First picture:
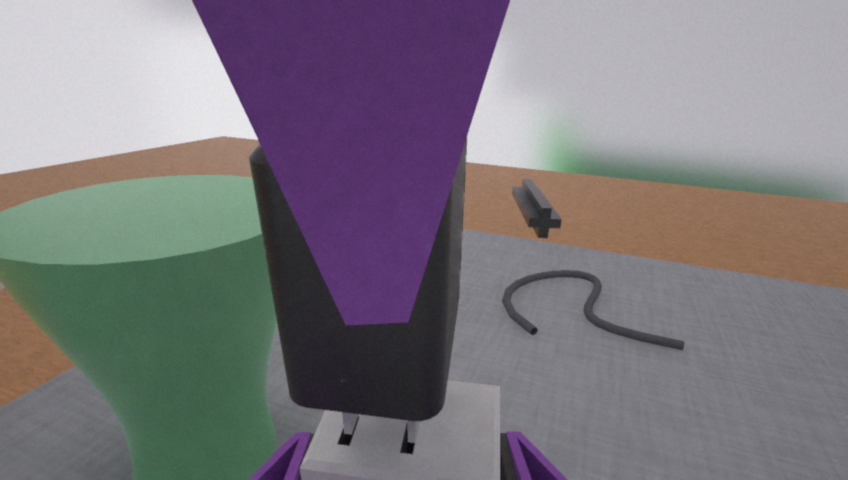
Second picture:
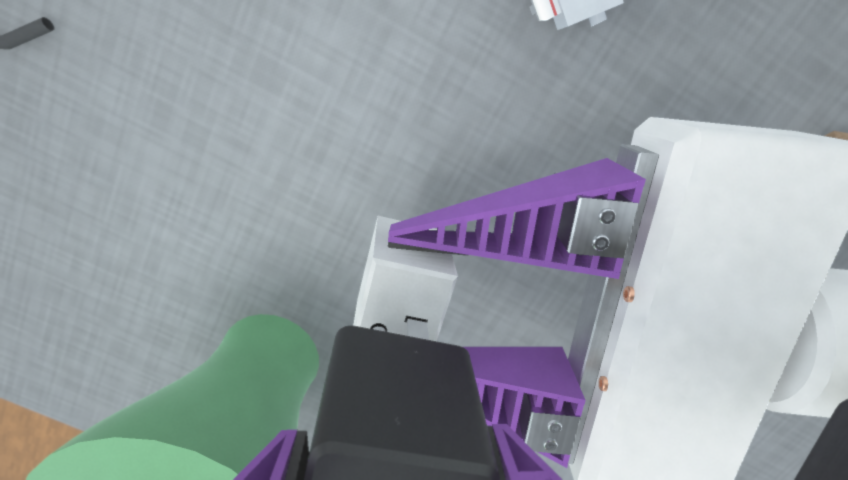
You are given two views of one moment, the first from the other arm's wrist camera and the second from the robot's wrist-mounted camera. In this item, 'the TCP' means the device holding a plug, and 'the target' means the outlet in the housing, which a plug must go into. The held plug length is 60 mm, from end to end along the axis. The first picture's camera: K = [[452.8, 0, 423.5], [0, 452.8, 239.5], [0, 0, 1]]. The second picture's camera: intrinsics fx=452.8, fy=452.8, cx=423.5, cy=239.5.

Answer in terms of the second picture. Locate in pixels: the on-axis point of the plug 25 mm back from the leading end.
(396, 388)
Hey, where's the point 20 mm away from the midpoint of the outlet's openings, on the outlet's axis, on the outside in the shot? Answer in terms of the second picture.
(395, 374)
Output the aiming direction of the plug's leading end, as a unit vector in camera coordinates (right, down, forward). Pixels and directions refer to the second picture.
[-0.06, -0.38, 0.92]
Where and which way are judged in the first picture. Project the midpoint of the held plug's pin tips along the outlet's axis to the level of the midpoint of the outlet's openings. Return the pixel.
(389, 414)
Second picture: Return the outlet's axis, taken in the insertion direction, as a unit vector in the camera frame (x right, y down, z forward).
[-0.06, -0.38, 0.92]
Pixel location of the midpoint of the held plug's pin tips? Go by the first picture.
(388, 406)
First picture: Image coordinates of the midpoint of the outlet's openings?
(384, 414)
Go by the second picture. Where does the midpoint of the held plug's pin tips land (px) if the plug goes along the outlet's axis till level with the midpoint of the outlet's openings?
(396, 331)
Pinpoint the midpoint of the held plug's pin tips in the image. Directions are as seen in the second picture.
(396, 335)
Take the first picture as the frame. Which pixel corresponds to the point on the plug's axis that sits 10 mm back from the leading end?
(387, 370)
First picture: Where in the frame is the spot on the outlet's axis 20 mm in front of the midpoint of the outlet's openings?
(381, 339)
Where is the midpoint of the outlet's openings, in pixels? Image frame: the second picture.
(396, 334)
